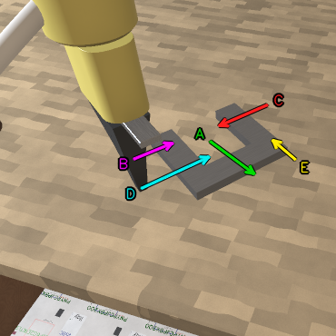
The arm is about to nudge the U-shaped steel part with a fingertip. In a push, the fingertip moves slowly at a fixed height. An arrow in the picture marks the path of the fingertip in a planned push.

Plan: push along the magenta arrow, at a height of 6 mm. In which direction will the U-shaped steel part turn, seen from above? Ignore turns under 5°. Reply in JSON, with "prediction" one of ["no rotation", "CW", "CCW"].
{"prediction": "CW"}
